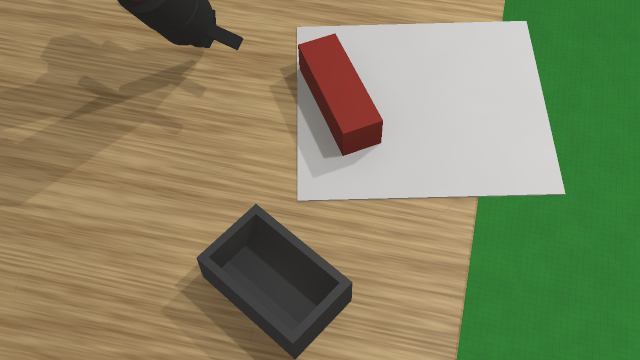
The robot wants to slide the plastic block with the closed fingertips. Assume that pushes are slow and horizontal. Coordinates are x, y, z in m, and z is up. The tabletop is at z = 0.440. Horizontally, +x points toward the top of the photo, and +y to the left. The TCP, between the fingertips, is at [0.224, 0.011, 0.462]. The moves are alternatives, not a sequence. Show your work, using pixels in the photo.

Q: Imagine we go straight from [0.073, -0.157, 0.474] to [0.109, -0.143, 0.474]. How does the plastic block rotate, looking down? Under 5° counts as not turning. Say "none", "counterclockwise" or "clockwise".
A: Center of mass: [338, 93]
Path: [372, 147] to [356, 117]
The line of the push goes through the center of mass.
That leaves almost no lever to turn it.
Answer: none

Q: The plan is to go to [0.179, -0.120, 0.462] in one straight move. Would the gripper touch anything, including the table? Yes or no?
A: Path of the gripper's tip: [210, 39] to [332, 70]
Height above the table: 0.022 m to 0.022 m
After 0.095 m, a finger hits the plastic block at [300, 54].
Answer: Yes

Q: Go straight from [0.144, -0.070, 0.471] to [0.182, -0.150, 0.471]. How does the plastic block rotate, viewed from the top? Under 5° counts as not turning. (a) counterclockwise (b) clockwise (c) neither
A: Center of mass: [338, 93]
Path: [283, 91] to [361, 62]
Looking along the push, its line passes 0.017 m left of the center of mass.
Pushing on the left turns it clockwise.
Answer: b

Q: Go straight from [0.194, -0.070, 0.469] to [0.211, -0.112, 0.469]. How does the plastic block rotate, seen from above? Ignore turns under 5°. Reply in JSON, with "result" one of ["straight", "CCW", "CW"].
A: Center of mass: [338, 93]
Path: [284, 55] to [324, 43]
Looking along the push, its line passes 0.061 m left of the center of mass.
Pushing on the left turns it clockwise.
Answer: {"result": "CW"}
